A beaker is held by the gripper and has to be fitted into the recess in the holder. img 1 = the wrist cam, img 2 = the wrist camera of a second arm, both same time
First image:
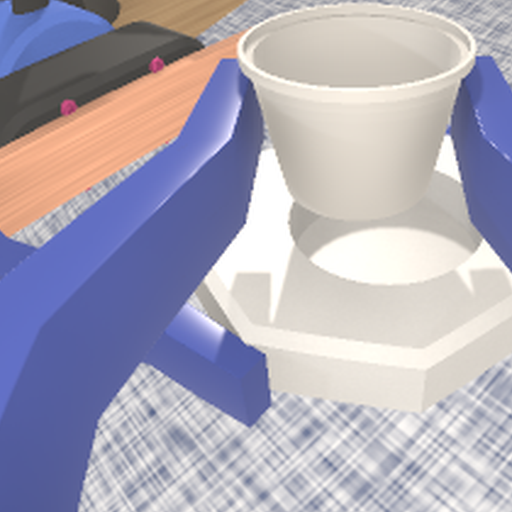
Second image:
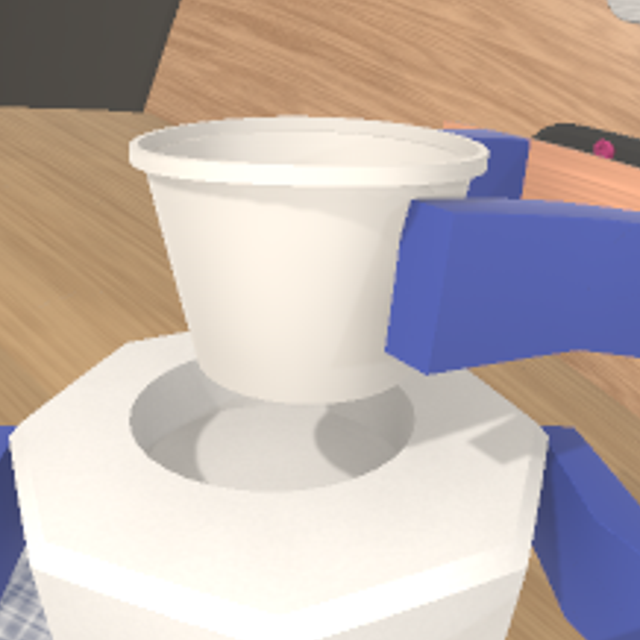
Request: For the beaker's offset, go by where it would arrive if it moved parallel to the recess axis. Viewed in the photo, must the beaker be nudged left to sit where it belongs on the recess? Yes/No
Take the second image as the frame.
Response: Yes

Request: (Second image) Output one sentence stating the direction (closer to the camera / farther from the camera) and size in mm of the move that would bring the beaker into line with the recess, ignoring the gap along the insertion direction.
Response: Move it 4.4 mm farther from the camera.
